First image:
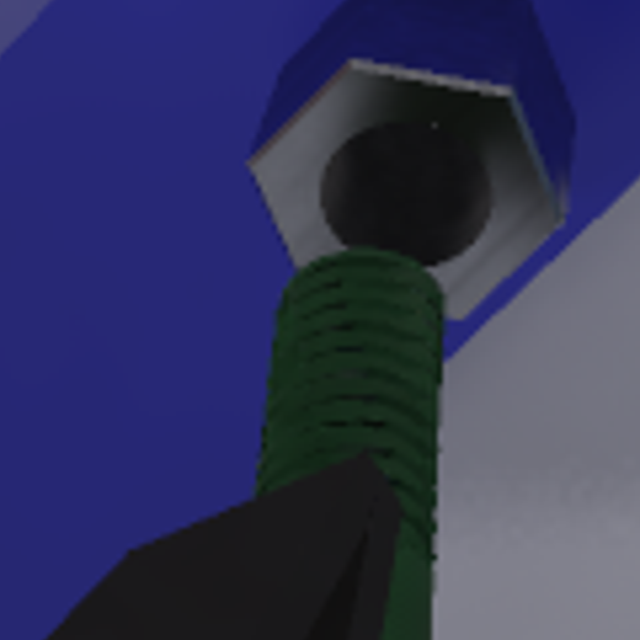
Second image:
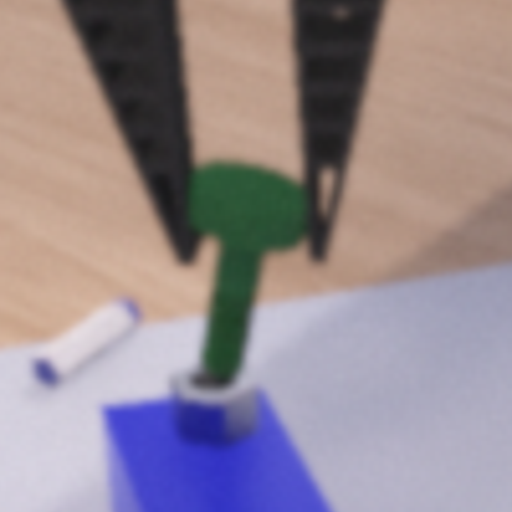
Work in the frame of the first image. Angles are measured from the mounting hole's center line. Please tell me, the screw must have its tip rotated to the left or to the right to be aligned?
To the right.

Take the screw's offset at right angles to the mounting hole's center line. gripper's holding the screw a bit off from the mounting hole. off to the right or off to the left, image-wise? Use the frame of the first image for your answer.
to the left

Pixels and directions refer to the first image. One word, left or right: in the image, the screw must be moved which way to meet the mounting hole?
right

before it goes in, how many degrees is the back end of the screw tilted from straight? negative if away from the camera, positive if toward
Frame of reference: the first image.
-9°

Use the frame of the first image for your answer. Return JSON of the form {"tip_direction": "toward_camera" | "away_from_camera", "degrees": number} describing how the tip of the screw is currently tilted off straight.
{"tip_direction": "toward_camera", "degrees": 9}

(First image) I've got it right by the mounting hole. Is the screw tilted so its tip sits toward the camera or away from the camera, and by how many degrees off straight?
Tip toward the camera, 9°

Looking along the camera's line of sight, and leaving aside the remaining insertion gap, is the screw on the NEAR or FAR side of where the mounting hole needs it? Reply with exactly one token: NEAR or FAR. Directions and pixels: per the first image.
FAR

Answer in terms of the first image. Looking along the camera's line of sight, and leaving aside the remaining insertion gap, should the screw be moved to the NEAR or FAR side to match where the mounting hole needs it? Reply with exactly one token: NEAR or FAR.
NEAR
